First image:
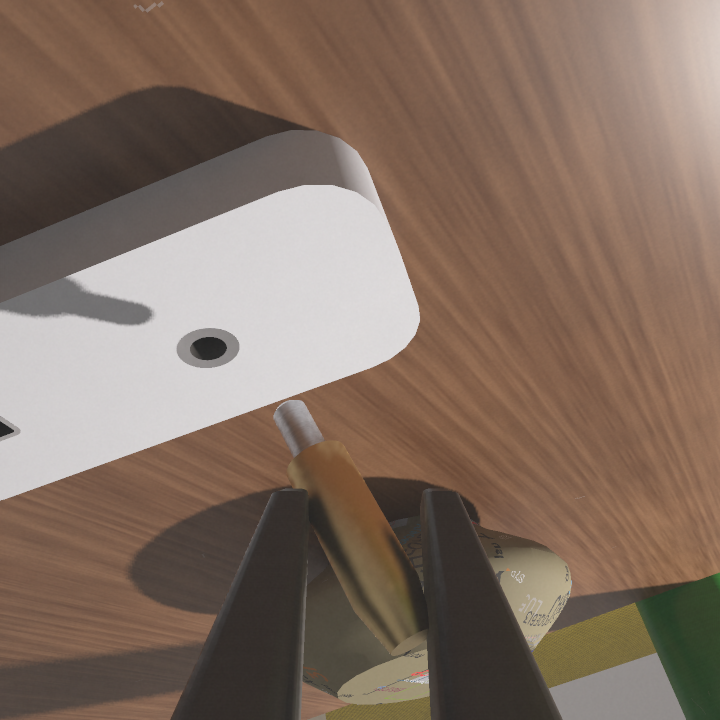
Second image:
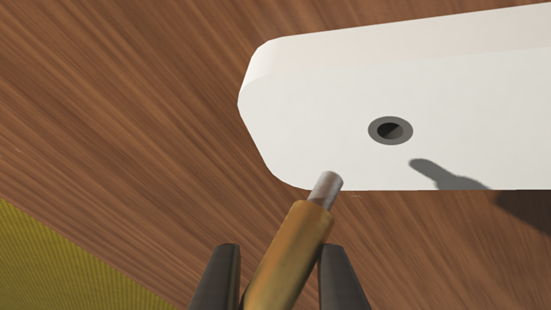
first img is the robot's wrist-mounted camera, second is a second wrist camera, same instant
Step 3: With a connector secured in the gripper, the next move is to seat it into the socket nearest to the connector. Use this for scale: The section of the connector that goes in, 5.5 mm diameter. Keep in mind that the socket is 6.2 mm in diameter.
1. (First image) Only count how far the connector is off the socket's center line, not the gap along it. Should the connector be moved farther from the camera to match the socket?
Yes
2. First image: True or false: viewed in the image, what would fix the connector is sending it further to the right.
False
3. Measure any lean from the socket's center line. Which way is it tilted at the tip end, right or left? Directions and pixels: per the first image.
left
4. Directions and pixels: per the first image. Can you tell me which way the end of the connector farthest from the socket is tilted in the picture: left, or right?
Right
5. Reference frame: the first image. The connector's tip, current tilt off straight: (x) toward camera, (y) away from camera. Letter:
y
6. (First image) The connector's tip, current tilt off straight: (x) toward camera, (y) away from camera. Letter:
y
